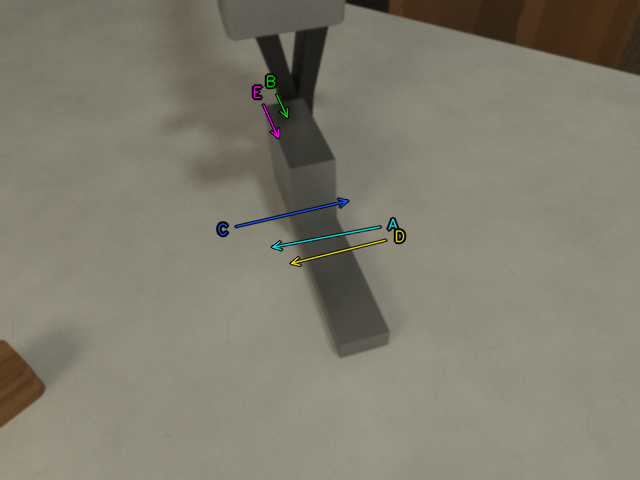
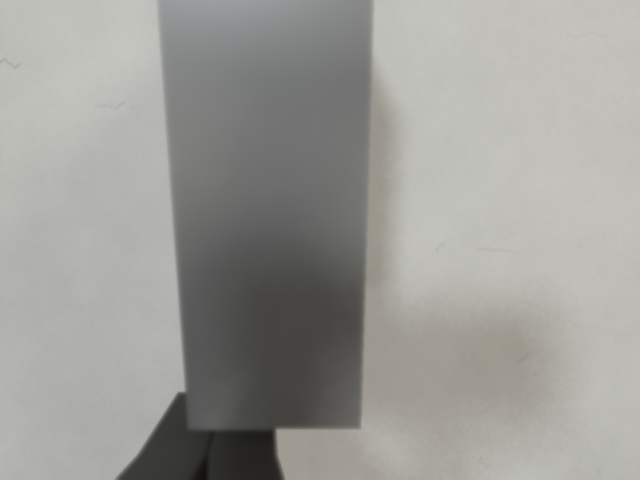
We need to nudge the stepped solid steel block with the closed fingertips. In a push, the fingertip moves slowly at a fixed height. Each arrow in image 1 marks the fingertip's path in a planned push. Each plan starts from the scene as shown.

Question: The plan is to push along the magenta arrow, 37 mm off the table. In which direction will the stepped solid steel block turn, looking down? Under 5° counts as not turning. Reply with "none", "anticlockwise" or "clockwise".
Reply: none

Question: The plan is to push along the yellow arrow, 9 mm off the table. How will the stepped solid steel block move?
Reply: It slides, and turns clockwise by about 35° (seen from above).

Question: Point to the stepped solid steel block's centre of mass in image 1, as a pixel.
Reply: (307, 190)
